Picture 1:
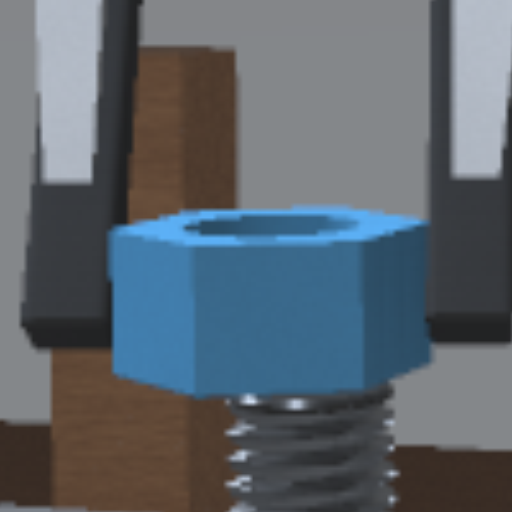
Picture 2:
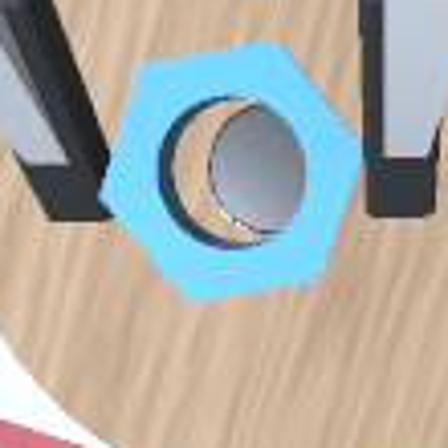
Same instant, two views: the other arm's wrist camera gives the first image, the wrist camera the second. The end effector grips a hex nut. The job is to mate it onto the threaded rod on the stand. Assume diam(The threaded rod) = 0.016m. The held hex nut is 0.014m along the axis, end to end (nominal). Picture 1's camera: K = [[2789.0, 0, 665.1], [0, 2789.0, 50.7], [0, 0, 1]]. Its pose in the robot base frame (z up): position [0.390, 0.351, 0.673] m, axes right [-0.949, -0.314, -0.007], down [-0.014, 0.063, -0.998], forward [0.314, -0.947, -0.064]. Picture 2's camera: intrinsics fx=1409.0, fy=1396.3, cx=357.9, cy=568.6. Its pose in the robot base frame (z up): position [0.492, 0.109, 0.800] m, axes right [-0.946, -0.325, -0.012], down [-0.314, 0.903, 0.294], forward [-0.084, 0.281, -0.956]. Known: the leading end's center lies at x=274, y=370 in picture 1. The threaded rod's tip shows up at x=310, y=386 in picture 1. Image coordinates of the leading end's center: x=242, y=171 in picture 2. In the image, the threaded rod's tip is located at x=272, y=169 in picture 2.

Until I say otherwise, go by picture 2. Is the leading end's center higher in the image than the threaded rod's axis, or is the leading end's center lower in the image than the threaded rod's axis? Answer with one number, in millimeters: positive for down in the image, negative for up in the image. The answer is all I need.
0

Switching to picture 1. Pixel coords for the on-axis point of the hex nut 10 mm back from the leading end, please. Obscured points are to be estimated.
x=272, y=264

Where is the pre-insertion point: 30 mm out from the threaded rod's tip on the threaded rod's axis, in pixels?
x=306, y=65

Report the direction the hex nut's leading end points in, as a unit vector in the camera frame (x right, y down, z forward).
[0.01, 1.00, 0.06]

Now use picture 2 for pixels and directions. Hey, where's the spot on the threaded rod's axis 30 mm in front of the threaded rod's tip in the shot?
x=251, y=175

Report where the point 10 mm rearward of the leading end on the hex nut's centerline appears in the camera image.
x=234, y=173

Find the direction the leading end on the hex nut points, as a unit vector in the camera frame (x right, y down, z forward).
[0.01, -0.29, 0.96]

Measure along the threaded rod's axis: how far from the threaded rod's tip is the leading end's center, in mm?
2 mm

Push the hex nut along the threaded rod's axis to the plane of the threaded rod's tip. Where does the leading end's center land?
x=244, y=171

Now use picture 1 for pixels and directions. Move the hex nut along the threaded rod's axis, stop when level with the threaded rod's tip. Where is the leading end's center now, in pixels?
x=274, y=387
